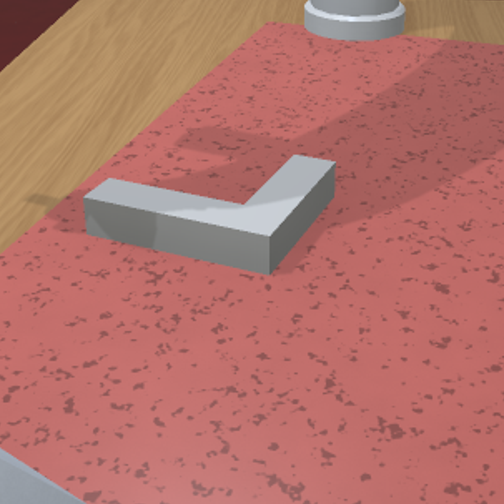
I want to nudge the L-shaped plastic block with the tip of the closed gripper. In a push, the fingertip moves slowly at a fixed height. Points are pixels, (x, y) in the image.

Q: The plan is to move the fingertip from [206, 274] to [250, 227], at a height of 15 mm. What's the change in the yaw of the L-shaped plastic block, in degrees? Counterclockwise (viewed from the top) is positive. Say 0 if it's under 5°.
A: 14
